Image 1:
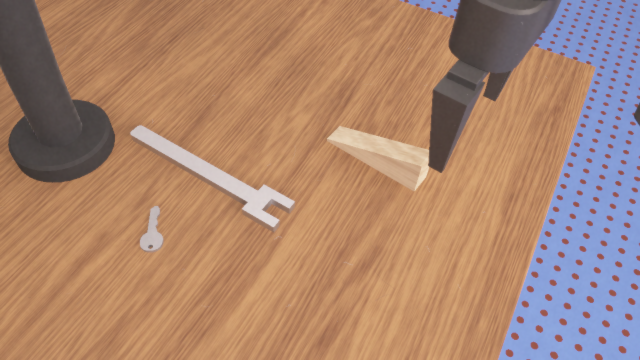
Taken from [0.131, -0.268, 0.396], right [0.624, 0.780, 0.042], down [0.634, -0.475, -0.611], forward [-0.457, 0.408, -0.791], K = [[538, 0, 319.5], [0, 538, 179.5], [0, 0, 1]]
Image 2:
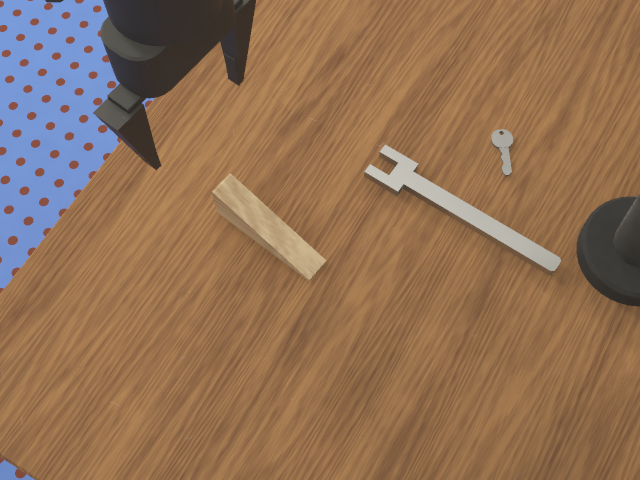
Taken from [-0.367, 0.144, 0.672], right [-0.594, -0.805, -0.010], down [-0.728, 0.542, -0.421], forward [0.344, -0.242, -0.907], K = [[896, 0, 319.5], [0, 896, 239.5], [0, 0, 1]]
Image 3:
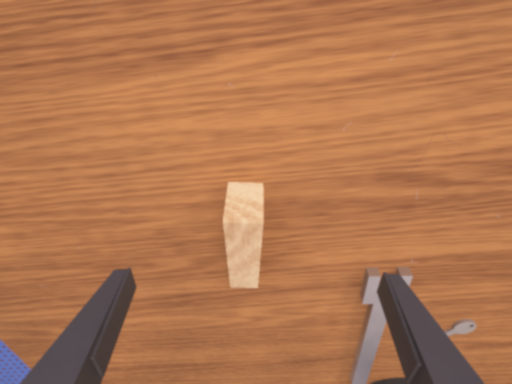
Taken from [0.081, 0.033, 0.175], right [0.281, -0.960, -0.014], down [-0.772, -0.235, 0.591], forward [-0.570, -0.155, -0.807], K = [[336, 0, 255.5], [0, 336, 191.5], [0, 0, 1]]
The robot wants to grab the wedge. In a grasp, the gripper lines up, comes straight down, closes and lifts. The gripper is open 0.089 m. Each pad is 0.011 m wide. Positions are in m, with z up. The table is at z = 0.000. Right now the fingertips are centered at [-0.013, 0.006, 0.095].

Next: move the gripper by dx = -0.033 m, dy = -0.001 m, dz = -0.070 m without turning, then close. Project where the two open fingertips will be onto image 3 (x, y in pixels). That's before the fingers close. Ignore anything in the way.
[167, 217] and [319, 219]

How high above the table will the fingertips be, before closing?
0.025 m

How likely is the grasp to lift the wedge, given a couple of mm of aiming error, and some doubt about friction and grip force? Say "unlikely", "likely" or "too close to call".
likely

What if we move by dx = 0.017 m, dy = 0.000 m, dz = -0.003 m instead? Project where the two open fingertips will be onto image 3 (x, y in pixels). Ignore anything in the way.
[140, 240] and [401, 244]

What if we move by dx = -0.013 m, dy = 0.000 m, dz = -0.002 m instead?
[133, 292] and [361, 296]
